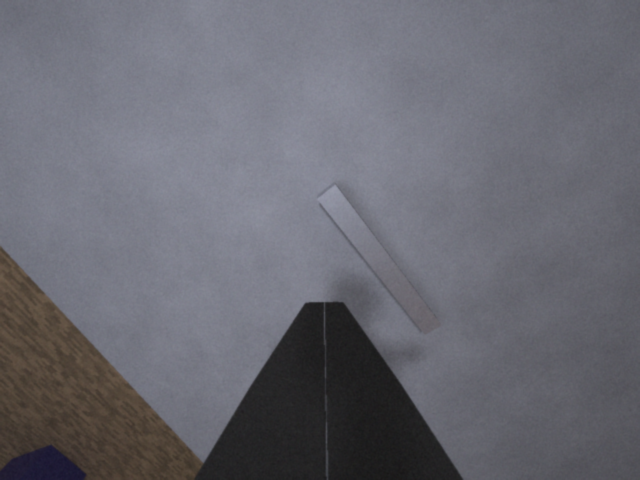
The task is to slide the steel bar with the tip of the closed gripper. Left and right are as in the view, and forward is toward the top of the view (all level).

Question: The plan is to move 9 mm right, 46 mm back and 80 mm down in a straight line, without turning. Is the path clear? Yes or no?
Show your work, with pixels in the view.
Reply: Path of the gripper's tip: (324, 306) to (335, 296)
Height above the table: 120 mm to 40 mm
Nothing is in the way.
Answer: Yes
